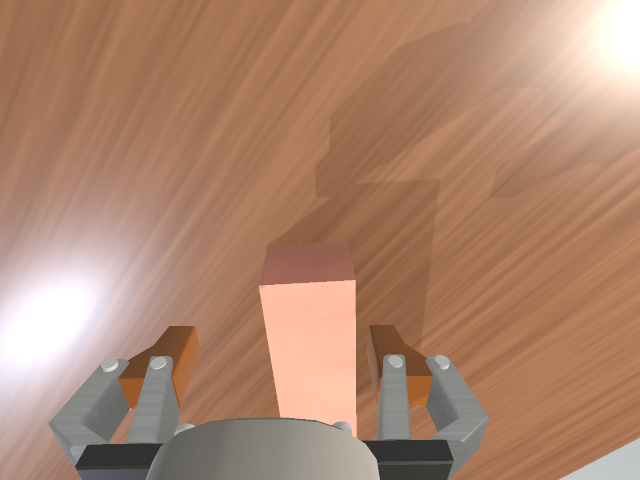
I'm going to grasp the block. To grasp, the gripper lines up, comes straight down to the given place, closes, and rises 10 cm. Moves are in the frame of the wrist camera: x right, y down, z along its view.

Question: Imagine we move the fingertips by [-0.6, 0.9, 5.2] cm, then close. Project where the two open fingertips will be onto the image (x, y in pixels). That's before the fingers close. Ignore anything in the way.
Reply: [221, 328] and [342, 328]

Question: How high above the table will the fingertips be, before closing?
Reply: 0.7 cm

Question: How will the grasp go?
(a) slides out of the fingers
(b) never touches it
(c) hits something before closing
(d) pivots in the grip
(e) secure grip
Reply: c

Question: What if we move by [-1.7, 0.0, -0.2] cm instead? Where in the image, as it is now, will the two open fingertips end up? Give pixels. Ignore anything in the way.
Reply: [150, 342] and [323, 341]

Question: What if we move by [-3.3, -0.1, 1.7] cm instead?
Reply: [134, 327] and [285, 326]

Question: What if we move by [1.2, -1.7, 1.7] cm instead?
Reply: [240, 287] and [390, 287]

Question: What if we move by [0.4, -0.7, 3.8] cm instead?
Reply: [234, 302] and [365, 301]

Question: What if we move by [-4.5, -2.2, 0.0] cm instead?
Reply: [77, 282] and [249, 282]

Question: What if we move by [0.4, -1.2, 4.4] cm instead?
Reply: [237, 291] and [363, 291]

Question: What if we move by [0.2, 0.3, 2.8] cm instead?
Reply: [224, 329] and [364, 328]

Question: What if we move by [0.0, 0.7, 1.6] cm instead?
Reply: [211, 346] and [362, 345]
